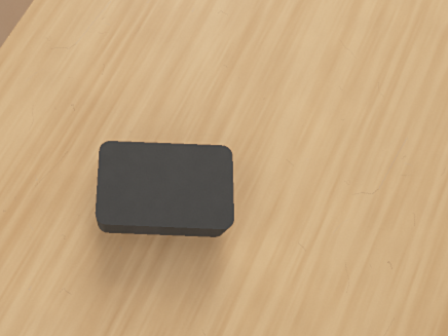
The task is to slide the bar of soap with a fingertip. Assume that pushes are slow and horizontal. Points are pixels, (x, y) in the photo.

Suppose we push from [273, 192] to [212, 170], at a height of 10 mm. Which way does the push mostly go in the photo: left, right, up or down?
left

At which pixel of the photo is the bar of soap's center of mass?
[163, 189]

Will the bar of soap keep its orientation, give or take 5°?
No
